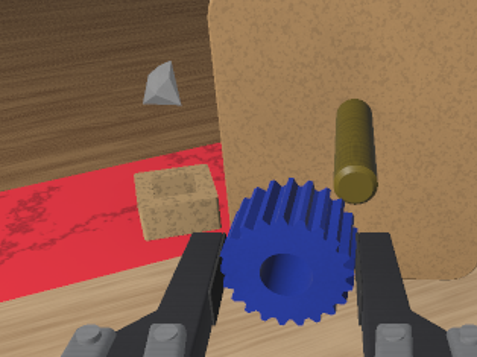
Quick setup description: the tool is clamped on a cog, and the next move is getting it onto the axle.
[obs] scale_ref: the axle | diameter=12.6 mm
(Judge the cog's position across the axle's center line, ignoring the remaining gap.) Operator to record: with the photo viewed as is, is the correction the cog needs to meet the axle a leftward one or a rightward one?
Rightward
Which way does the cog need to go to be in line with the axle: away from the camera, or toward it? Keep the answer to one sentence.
It needs to go toward the camera.
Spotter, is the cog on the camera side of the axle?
No
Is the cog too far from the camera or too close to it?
Too far from the camera, by 5.5 mm.
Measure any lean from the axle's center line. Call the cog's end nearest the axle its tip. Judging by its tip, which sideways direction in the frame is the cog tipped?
Right
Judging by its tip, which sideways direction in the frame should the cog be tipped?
Left
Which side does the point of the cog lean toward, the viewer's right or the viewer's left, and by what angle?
The viewer's right, 3°
